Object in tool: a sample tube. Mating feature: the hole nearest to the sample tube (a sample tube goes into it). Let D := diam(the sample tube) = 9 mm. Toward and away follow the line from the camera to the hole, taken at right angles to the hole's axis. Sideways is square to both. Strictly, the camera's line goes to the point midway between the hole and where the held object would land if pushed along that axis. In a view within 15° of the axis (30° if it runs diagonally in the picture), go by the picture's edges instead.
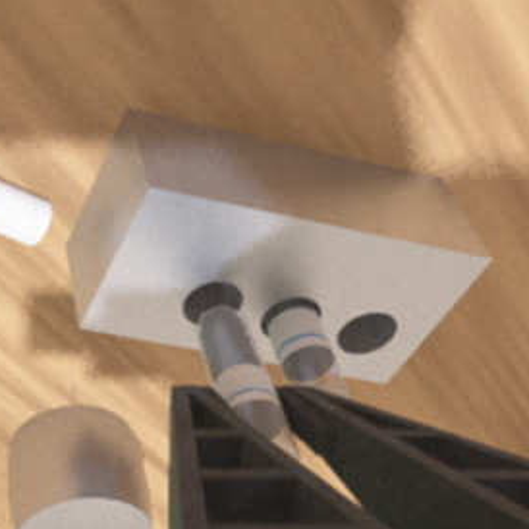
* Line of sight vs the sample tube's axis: 34°
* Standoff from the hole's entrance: 5.7 mm
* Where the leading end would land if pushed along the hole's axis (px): [213, 304]
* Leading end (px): [220, 325]
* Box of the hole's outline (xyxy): [182, 281, 243, 326]
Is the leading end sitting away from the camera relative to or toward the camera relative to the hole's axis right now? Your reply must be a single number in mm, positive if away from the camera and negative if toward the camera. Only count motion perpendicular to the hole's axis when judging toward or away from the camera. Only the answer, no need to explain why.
0.1
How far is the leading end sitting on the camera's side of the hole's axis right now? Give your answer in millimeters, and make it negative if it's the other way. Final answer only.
-0.1
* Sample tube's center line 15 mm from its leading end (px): [236, 373]
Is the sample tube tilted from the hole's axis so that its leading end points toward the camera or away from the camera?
Away
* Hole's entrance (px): [212, 304]
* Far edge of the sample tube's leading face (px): [225, 343]
